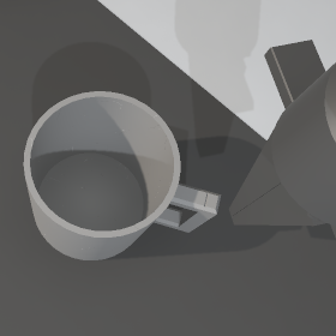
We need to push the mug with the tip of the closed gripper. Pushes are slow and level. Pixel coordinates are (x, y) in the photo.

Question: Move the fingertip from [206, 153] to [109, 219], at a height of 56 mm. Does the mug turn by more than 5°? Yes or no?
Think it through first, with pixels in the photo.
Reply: In the photo, it goes mostly left.
The center of mass is at [102, 191]. Projected to the push's height, it's at [106, 181].
The push's line passes below the center of mass.
Pushing left, below the center of mass, turns it clockwise.
Answer: Yes
